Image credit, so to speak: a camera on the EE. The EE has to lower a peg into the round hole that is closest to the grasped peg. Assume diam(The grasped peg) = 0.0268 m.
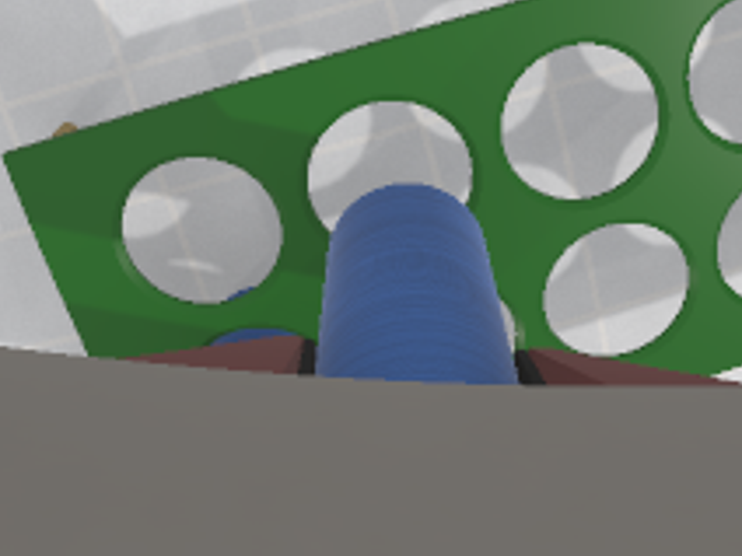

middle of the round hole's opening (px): (390, 183)
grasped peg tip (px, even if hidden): (406, 251)
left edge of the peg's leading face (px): (341, 261)
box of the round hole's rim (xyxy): [307, 103, 472, 258]
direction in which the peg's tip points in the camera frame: [0.00, -0.27, 0.96]
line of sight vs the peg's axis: 24.8 degrees
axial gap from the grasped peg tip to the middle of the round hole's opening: 11.6 mm
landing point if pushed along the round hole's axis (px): (401, 224)

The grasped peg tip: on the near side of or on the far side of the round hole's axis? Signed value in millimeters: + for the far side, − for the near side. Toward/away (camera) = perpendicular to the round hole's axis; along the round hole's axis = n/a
8.5

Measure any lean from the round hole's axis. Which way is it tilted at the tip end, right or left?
right

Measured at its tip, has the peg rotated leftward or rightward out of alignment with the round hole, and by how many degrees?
Rightward, 3.0°
